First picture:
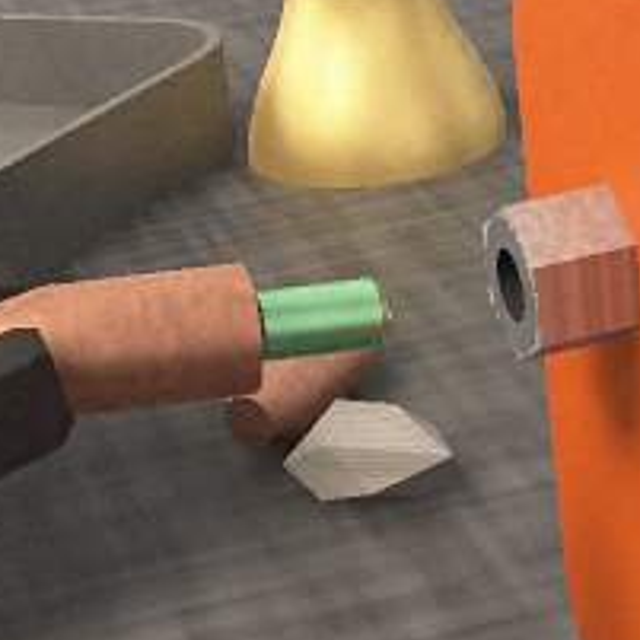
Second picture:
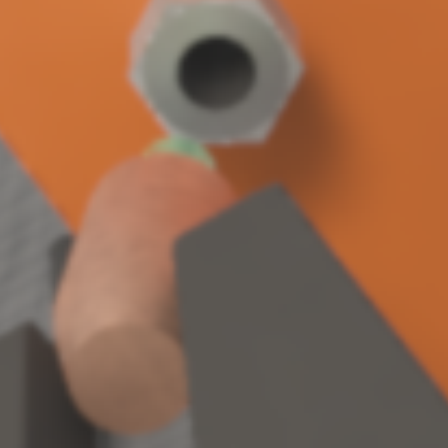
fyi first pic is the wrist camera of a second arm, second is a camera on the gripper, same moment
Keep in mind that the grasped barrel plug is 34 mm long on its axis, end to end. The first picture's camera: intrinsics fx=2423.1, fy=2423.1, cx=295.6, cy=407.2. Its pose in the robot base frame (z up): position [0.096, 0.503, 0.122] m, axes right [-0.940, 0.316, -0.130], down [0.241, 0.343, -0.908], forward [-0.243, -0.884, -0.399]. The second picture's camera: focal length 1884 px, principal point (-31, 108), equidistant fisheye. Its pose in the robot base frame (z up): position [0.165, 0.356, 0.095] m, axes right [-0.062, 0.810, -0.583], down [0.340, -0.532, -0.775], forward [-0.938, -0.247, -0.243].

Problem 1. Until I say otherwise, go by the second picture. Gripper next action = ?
Tilt the grasped barrel plug's rear end 4° right and 4° to the far side, pivoting on its tip. Move the grasped barrel plug 3.0 mm right and 3.8 mm to the near side. Then guide it straight in.
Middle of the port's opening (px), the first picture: (511, 285)
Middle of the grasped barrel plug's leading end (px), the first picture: (383, 311)
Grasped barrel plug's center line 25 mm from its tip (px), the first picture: (69, 350)
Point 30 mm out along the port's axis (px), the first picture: (137, 370)
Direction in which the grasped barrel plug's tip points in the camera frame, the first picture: [0.97, -0.13, 0.21]
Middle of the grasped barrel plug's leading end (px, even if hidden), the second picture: (177, 170)
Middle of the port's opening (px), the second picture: (216, 72)
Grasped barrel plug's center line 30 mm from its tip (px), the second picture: (136, 351)
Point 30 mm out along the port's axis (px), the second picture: (225, 249)
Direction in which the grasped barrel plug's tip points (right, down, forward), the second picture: [0.18, -0.30, 0.94]
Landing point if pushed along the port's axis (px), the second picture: (177, 121)
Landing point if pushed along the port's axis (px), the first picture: (493, 286)
